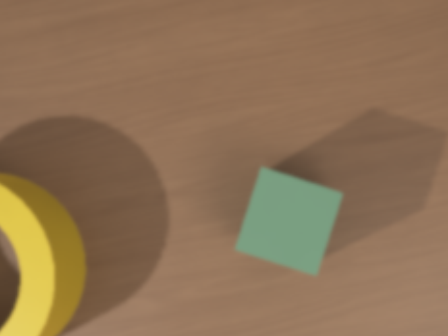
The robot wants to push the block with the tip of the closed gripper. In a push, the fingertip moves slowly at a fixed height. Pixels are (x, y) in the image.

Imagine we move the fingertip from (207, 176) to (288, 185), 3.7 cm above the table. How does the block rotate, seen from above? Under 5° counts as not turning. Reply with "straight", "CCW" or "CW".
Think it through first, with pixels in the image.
In the image, it goes mostly right.
The center of mass is at (288, 219).
The push's line passes above the center of mass.
Pushing right, above the center of mass, turns it clockwise.
Answer: CW
